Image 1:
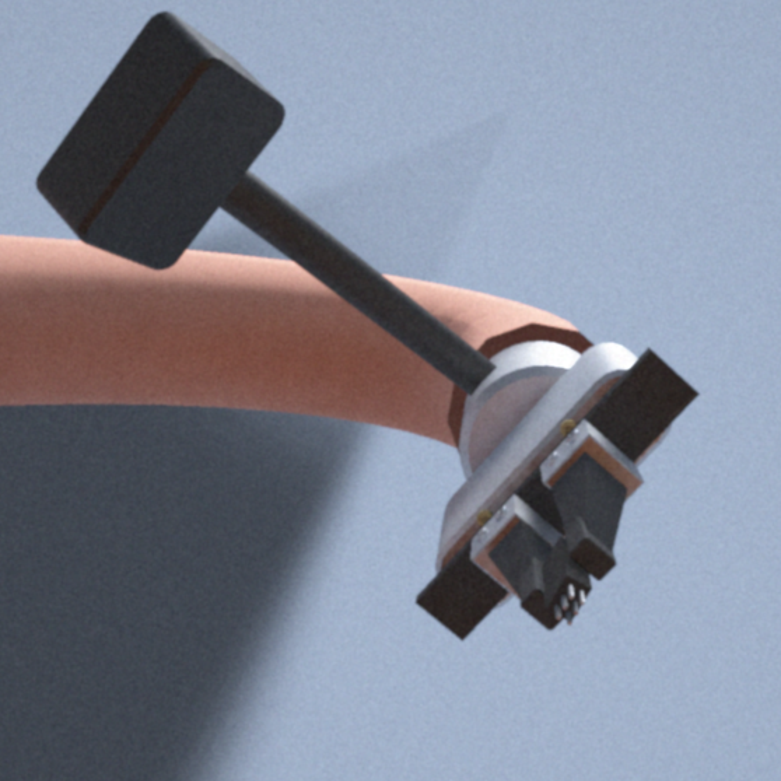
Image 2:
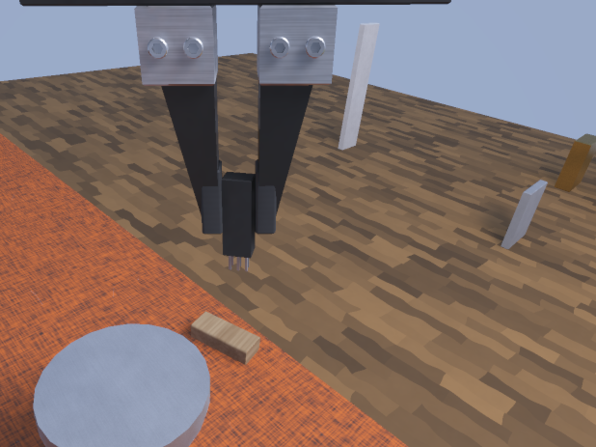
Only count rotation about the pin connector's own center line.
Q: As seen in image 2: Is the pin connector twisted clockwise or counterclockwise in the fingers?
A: clockwise
